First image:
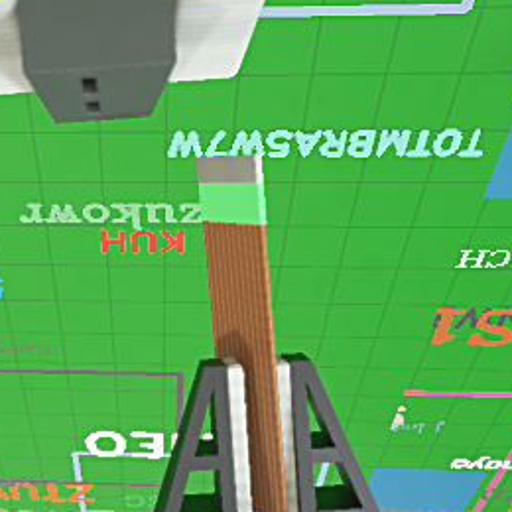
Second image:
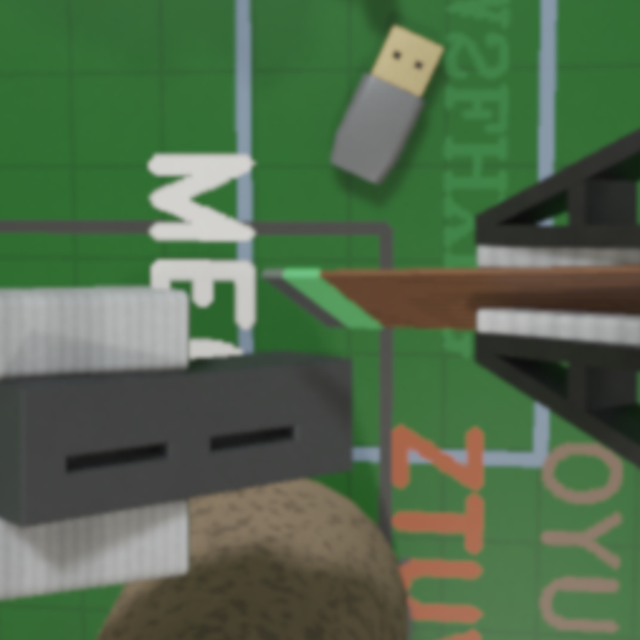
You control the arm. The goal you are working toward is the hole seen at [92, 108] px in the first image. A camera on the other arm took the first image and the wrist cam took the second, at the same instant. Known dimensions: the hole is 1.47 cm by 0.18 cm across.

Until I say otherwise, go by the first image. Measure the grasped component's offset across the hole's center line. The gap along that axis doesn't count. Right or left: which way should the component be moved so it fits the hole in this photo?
left
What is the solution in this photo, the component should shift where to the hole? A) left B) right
A
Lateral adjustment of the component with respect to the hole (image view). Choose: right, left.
Left
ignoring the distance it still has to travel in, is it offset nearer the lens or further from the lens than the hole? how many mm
further from the lens, 1.6 mm
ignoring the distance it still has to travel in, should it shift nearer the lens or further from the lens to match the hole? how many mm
nearer the lens, 1.6 mm
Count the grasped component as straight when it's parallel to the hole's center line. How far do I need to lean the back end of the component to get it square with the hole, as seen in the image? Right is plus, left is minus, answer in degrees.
-2°
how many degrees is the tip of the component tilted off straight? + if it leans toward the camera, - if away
+5°
